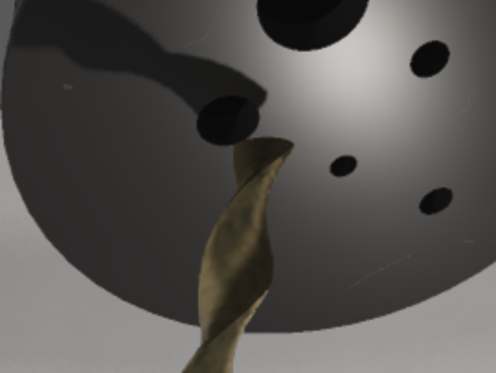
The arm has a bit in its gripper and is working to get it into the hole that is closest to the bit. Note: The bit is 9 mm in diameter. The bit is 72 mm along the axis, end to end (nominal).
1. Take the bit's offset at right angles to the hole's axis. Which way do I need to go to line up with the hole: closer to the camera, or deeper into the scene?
Closer to the camera.

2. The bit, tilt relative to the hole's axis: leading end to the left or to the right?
right

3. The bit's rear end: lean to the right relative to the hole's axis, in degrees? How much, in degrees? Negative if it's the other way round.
-20

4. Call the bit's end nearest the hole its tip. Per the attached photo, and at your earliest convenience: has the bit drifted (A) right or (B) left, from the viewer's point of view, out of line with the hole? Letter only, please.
A

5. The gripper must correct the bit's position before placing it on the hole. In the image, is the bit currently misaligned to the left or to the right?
To the right

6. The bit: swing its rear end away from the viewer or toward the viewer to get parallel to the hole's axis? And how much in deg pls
4° toward

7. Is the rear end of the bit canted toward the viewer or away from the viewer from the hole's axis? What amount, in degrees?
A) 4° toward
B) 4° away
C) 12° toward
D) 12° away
B
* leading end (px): (263, 147)
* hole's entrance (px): (228, 121)
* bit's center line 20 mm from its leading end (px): (237, 269)
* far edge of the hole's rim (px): (234, 144)
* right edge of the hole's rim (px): (259, 112)
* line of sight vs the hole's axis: 40°
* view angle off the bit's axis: 49°

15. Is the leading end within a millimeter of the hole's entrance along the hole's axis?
no
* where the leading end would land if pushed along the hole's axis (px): (256, 124)
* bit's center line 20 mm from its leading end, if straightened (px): (293, 255)
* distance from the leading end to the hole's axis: 4.3 mm
